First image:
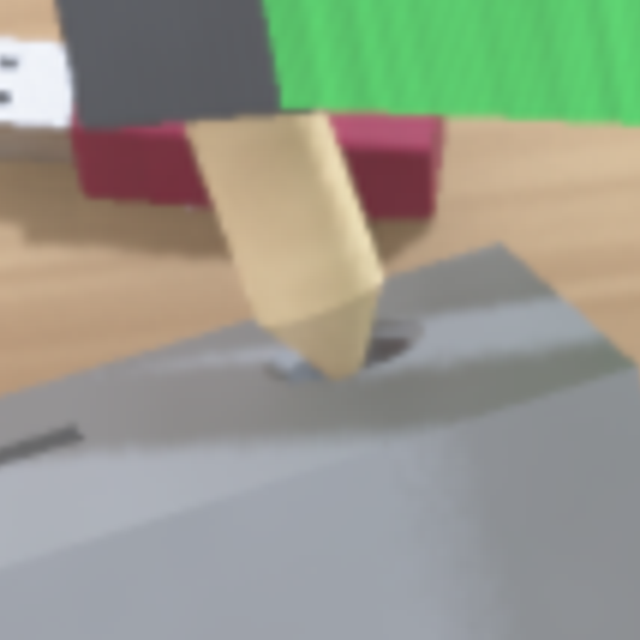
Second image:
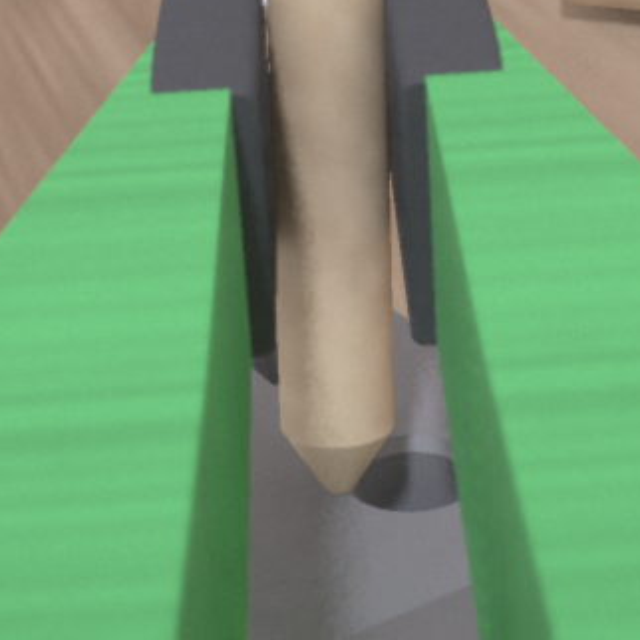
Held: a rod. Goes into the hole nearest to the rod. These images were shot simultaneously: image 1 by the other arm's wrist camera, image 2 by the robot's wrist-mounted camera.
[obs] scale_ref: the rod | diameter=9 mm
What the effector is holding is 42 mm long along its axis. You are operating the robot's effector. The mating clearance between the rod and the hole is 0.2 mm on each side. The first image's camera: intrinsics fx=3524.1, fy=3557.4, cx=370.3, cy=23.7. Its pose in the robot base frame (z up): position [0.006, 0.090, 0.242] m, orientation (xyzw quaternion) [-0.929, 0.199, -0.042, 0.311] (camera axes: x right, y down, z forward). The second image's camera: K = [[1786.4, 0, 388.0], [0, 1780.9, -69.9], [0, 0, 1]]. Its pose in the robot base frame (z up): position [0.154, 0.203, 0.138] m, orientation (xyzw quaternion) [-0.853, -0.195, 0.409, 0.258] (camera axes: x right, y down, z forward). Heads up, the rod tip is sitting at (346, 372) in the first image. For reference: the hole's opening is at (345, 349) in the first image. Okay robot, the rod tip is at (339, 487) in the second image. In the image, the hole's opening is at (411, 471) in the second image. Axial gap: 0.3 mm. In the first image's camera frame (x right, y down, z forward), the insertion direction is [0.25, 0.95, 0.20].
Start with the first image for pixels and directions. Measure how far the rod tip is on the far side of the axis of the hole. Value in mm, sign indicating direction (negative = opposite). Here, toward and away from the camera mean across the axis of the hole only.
-6.2

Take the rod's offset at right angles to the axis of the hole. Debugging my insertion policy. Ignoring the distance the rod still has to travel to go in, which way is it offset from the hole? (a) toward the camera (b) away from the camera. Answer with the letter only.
a

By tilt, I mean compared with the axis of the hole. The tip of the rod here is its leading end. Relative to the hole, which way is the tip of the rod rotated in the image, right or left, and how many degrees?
Right, 5 degrees

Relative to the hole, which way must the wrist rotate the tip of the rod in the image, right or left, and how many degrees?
Left, 5 degrees
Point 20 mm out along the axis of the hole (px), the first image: (271, 72)
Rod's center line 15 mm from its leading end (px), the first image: (271, 163)
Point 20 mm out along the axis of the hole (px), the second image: (403, 242)
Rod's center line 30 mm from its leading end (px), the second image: (329, 120)
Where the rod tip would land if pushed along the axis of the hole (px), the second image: (339, 490)
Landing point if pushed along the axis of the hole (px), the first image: (347, 376)
